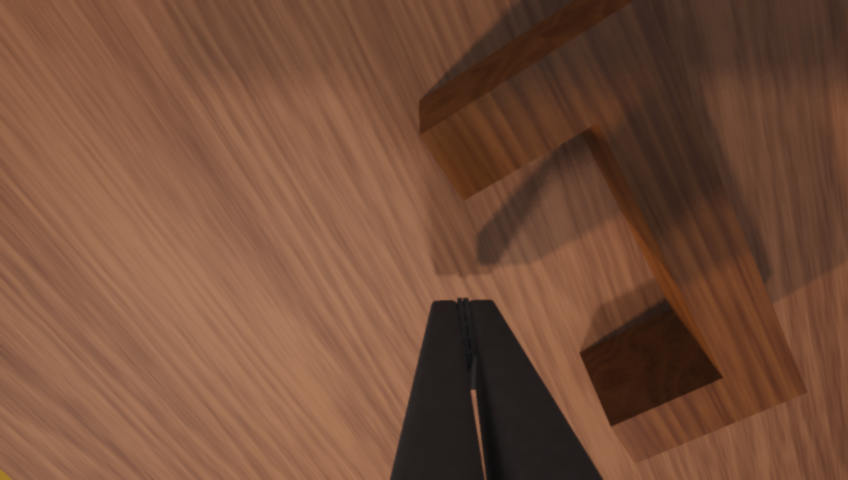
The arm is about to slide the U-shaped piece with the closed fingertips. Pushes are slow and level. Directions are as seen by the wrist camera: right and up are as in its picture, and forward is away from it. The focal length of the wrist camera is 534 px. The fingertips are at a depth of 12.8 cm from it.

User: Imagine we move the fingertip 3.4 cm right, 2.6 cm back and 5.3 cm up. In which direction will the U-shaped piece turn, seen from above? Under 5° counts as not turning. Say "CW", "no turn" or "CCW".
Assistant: CW

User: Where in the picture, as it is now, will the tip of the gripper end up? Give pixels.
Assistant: [651, 54]

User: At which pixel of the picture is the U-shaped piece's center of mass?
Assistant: [642, 235]

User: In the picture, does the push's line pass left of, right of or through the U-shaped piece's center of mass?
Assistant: Left of it

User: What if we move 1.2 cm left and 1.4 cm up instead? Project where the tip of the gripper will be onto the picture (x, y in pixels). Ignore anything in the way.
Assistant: [412, 254]
